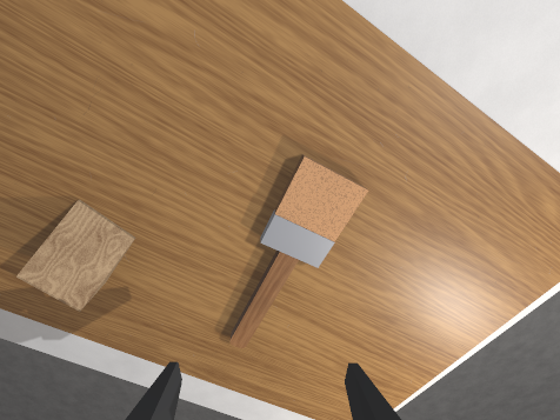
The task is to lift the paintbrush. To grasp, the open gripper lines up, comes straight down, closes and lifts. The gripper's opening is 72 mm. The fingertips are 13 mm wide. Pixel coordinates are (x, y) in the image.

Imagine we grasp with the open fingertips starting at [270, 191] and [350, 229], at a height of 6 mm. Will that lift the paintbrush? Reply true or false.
true
